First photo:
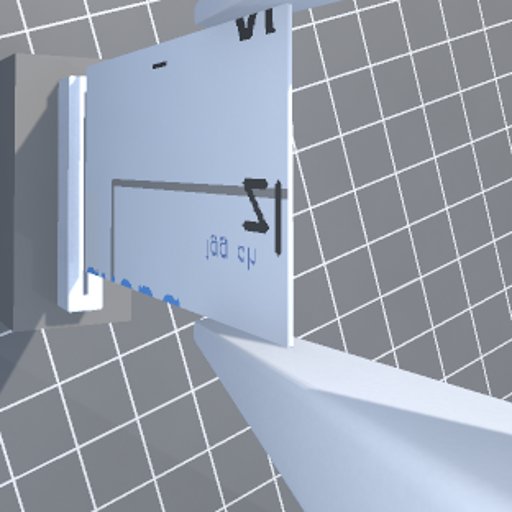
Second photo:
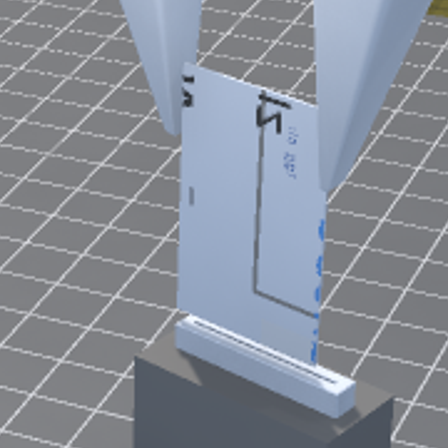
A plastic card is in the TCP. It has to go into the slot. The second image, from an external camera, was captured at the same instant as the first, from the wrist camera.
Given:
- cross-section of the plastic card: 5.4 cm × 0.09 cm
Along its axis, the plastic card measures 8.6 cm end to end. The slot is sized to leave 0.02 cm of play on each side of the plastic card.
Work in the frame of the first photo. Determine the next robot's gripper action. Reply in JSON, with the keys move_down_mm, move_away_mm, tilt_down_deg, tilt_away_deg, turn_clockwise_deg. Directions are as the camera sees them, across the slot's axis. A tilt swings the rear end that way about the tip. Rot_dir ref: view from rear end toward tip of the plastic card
{"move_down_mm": 6.5, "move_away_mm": 1.6, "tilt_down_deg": 0, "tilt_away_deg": -1, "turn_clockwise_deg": 0}
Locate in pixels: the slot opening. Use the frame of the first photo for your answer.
[86, 193]
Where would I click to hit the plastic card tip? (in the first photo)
[87, 168]
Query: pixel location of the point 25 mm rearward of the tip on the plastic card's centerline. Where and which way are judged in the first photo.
[126, 169]
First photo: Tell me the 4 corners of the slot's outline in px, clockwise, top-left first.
[84, 95], [89, 96], [88, 291], [83, 291]
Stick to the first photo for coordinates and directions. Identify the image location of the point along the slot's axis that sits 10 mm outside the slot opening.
[100, 195]
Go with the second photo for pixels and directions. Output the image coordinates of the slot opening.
[263, 351]
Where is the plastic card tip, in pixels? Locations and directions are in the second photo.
[244, 337]
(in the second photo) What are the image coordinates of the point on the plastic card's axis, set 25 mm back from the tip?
[248, 267]
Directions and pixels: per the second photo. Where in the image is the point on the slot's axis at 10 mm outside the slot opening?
[264, 324]
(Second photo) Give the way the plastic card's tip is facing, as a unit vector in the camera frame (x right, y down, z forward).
[0.03, 0.87, 0.50]
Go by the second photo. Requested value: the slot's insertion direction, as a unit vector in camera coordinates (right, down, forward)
[0.03, 0.86, 0.51]
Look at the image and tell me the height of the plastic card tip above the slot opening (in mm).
3.0
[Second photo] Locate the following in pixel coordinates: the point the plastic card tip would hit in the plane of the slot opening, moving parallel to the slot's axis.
[244, 345]
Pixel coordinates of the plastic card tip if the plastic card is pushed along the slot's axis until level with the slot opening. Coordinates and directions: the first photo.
[82, 168]
